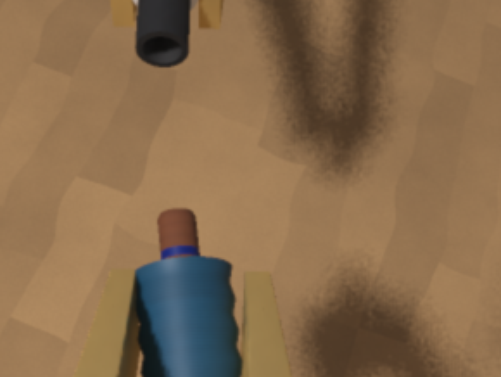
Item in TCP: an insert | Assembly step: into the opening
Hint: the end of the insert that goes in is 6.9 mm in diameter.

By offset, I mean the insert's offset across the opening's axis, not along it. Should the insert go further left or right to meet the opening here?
left
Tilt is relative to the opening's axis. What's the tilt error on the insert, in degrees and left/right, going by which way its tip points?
8° left
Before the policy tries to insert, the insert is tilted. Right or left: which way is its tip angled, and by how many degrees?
Left, 8 degrees
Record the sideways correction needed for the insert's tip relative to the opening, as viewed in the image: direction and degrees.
Right, 8°
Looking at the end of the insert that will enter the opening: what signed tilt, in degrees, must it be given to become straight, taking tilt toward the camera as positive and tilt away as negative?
-6°
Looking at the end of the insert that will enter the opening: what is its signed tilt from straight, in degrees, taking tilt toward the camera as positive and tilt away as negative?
6°
